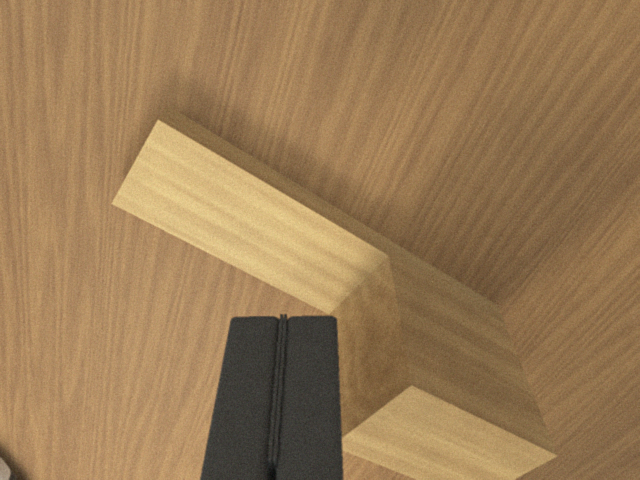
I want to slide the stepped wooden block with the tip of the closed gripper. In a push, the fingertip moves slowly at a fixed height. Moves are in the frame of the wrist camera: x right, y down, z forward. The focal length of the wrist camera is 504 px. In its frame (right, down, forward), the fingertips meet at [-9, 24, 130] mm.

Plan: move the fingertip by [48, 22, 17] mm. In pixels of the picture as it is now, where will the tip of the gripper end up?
[456, 398]

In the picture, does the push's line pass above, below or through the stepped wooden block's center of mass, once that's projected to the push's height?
Above it

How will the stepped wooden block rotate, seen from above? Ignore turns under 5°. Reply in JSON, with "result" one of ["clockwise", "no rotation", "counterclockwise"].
{"result": "clockwise"}

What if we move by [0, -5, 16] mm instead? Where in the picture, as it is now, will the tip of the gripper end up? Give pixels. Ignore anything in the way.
[288, 305]

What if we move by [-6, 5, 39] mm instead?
[274, 328]

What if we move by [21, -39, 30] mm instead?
[357, 191]

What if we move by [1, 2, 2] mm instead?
[290, 338]

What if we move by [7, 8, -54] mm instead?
[306, 454]

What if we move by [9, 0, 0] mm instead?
[319, 333]

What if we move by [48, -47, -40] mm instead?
[540, 110]
